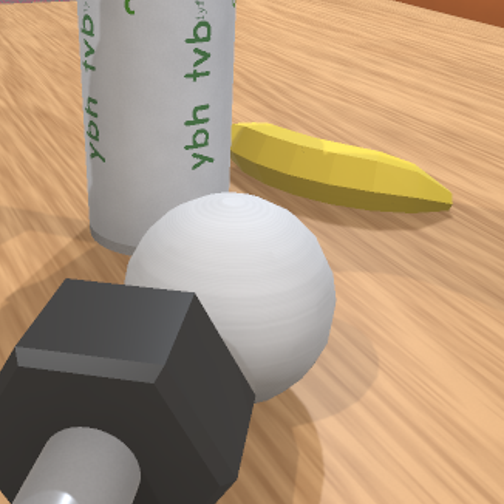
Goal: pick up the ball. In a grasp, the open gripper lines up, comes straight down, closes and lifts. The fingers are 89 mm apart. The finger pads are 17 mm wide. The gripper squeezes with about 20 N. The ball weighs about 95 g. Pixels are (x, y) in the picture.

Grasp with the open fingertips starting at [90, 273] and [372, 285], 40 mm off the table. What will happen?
It's held firmly, and lifts cleanly.
